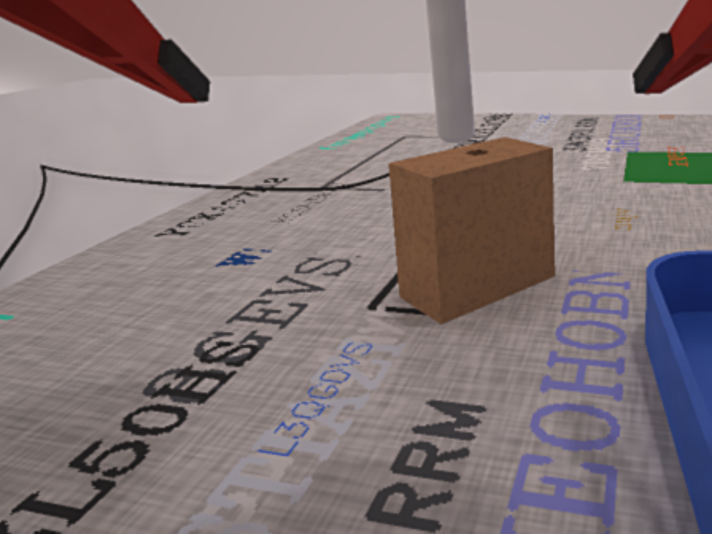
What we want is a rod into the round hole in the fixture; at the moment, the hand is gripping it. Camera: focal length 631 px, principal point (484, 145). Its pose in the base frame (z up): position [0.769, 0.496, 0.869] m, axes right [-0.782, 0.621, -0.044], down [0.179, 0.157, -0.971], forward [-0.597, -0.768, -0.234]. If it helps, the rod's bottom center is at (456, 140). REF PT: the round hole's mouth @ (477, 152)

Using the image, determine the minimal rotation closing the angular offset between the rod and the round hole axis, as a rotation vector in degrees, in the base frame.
[-2, 0, 0]

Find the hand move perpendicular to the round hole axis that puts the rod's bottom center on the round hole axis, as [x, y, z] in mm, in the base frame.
[-59.2, -71.4, 0.0]

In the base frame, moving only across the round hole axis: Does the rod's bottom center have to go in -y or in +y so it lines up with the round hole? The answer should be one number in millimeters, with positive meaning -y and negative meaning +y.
71.4

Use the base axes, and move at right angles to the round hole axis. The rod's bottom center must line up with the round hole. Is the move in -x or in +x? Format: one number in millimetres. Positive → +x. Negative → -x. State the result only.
-59.2

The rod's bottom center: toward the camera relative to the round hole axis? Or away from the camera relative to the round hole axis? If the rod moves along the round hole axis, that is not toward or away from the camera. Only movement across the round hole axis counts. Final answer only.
toward

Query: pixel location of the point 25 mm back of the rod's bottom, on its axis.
(446, 17)

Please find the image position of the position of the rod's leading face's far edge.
(457, 137)

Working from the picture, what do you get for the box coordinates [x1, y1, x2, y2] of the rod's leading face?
[443, 137, 470, 143]

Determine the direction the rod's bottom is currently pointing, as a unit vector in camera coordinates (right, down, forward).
[0.07, 0.97, 0.21]

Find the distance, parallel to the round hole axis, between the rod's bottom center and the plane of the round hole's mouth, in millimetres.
26.2 mm

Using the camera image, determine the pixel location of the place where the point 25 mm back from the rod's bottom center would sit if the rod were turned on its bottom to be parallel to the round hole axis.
(450, 16)

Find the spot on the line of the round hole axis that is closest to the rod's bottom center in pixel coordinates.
(473, 79)

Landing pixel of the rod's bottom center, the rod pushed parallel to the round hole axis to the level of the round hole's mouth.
(463, 257)
